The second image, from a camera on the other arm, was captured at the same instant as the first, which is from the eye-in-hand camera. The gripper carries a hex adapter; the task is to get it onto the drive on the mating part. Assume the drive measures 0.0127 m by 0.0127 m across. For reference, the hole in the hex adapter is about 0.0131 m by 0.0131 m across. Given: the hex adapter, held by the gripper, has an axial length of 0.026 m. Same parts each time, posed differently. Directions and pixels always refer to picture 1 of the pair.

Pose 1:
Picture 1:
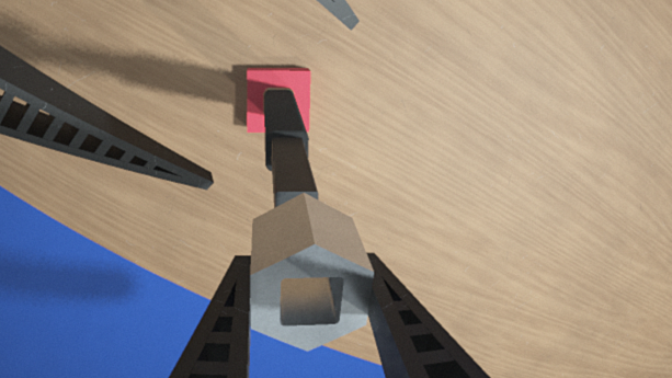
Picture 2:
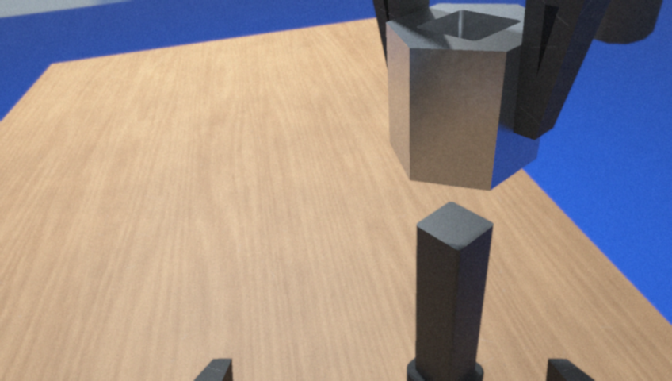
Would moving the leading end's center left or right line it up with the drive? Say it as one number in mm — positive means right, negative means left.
0.0
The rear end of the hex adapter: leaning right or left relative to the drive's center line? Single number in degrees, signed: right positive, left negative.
0
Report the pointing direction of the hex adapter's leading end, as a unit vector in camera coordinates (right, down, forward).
[0.00, -0.22, 0.98]

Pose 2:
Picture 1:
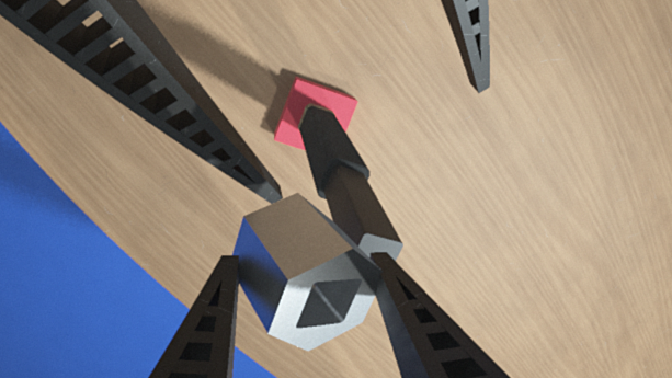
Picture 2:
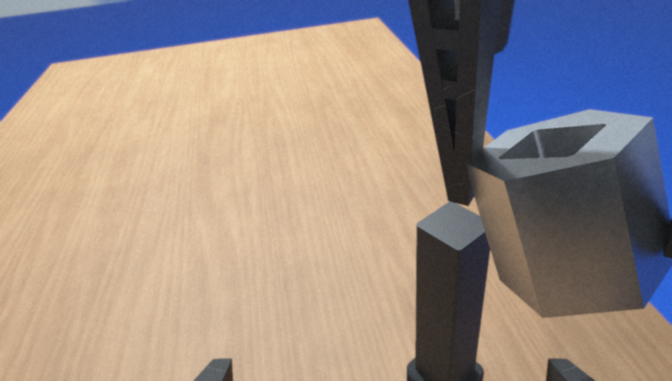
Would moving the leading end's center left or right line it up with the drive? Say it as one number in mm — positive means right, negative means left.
+23.6
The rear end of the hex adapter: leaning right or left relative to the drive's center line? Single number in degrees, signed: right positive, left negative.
+20
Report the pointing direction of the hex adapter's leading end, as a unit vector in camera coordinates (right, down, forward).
[-0.38, -0.30, 0.88]

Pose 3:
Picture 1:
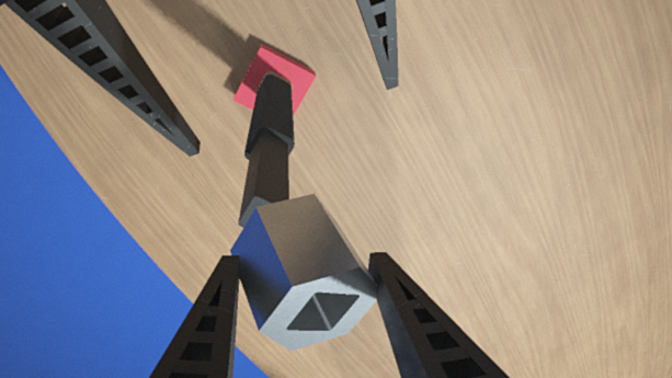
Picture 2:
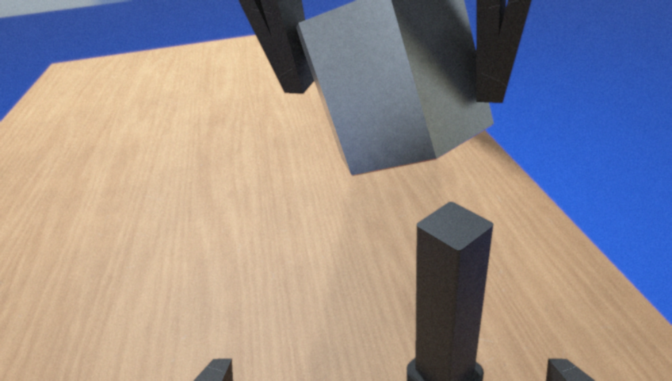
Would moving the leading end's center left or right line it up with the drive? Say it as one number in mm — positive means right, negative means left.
-6.4
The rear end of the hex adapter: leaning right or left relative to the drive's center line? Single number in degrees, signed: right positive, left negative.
+20
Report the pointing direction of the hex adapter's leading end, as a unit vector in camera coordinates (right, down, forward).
[-0.29, -0.45, 0.85]
